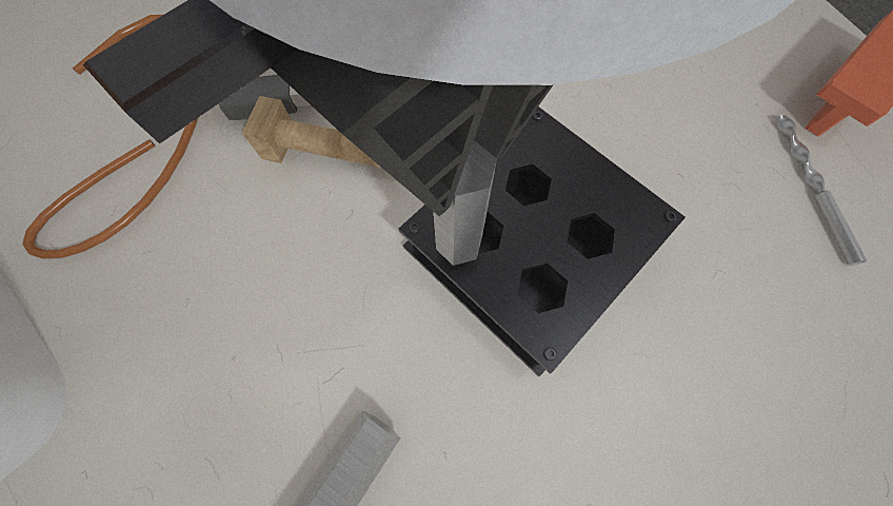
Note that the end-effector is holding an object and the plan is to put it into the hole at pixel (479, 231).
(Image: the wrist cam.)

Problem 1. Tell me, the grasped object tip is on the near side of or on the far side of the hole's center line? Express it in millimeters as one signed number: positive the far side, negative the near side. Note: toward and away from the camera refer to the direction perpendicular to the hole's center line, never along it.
-11.4
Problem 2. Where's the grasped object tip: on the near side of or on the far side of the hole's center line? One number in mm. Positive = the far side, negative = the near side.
-11.4
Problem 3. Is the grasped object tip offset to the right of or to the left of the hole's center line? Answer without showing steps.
Left
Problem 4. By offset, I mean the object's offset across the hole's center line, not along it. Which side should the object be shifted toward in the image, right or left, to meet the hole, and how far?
Right, 8.4 mm
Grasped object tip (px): (459, 243)
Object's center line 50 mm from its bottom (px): (462, 186)
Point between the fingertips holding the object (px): (460, 182)
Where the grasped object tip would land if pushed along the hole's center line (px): (458, 251)
